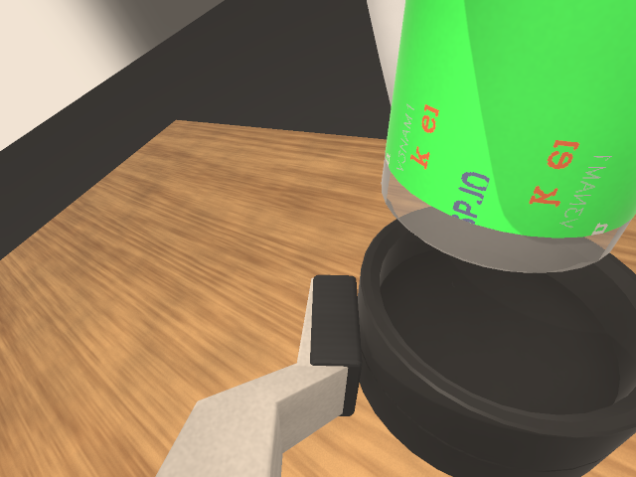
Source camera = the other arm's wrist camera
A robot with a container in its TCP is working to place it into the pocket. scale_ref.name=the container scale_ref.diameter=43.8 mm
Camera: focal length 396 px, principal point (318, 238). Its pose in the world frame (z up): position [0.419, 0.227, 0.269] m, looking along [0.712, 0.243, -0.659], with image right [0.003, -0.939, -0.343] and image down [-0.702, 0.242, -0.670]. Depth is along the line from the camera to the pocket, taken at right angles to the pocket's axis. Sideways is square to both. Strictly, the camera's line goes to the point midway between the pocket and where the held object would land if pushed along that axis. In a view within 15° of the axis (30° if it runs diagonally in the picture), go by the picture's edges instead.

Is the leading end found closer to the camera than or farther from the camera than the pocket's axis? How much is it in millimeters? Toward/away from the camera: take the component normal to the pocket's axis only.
9.3 mm farther

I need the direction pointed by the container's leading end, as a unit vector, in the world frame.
[-0.08, 0.35, -0.93]

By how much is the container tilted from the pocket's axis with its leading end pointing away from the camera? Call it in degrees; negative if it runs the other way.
0

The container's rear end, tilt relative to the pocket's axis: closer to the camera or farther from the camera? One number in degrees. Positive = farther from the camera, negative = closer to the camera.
0

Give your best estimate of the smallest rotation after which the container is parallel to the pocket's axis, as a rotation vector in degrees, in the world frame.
[0, 0, 0]

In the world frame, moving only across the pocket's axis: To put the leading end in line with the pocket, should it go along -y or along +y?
-y

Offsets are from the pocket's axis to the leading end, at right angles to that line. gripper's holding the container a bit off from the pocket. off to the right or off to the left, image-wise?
to the left

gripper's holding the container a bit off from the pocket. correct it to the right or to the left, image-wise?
to the right

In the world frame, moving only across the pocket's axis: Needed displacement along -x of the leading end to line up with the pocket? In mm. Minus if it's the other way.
12.4

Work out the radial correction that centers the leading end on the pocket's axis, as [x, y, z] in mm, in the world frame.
[-12.4, -2.7, -0.1]
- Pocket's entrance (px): (506, 286)
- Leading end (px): (489, 202)
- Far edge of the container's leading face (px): (509, 162)
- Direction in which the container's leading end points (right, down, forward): [-0.01, 0.77, 0.64]
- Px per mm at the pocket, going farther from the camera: 3.4
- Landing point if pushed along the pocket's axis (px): (474, 244)
